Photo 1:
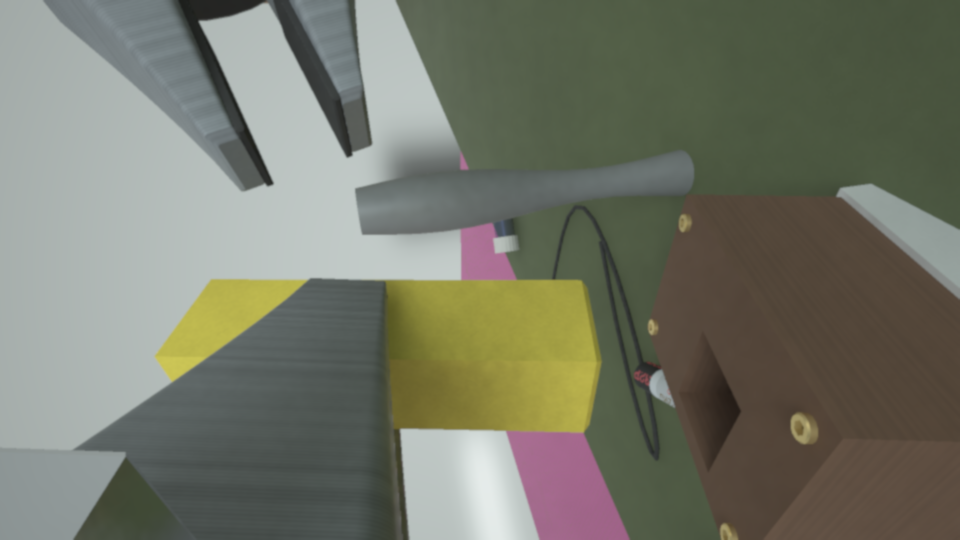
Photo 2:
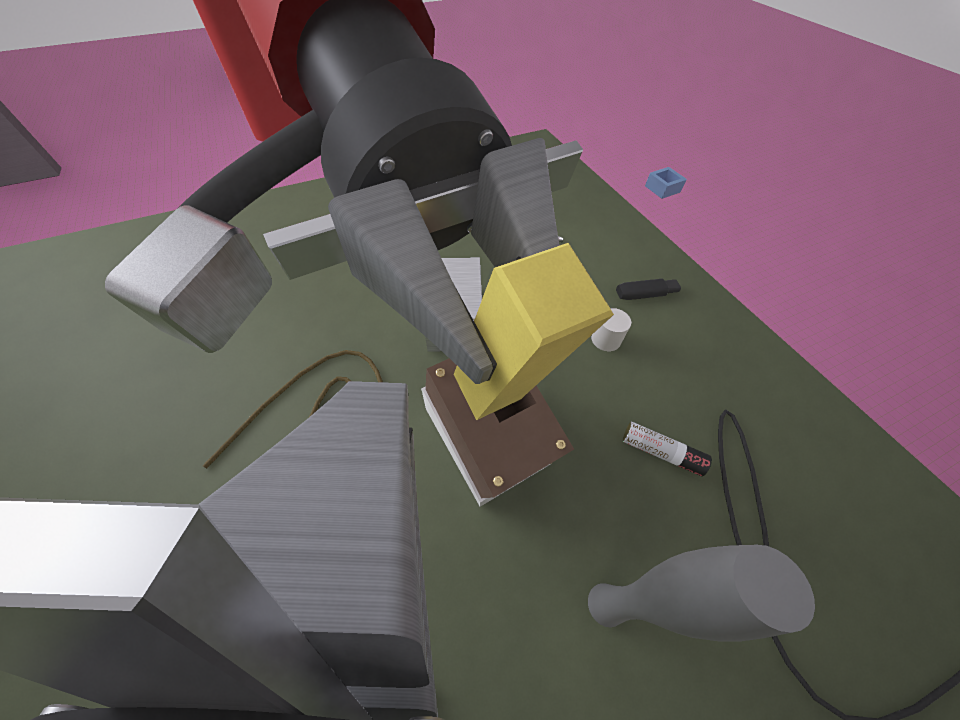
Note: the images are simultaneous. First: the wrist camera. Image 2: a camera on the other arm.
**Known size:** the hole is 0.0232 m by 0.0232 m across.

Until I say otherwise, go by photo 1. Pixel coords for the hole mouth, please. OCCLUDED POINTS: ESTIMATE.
x=705, y=400
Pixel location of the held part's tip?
x=588, y=355
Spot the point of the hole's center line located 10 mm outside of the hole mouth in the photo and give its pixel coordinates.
x=662, y=399
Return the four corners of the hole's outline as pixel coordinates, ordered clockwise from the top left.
x=702, y=330, x=741, y=411, x=708, y=472, x=678, y=392
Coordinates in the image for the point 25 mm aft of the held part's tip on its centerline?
x=470, y=353
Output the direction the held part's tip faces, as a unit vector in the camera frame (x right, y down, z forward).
[1.00, 0.00, -0.05]
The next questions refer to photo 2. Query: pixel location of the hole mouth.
x=507, y=393
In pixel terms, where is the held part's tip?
x=486, y=387
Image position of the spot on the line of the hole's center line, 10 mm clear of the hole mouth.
x=511, y=388
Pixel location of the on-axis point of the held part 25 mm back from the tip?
x=499, y=369
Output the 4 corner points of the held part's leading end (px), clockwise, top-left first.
x=456, y=376, x=495, y=359, x=516, y=398, x=477, y=417
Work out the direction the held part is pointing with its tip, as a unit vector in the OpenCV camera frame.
[-0.18, 0.35, 0.92]
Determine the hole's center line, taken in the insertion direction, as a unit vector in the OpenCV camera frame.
[-0.15, 0.35, 0.93]
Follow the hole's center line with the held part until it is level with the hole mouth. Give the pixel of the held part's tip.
x=477, y=403
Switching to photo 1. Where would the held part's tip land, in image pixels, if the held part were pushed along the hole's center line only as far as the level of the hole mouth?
x=732, y=358
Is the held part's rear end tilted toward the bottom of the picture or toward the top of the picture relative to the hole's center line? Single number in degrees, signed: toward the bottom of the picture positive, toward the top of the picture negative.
+1
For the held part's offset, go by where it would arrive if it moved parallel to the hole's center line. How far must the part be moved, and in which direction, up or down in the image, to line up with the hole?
9 mm down
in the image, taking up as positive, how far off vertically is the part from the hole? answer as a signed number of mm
+9 mm
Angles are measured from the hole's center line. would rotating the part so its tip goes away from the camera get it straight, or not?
yes
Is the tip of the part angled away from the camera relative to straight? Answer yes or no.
no
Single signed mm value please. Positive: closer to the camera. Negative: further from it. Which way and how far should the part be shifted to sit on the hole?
-15
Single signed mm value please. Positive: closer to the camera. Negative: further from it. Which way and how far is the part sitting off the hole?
15
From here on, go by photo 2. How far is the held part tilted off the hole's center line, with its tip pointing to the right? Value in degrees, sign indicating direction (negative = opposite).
-2
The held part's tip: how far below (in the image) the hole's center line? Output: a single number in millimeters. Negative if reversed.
+6
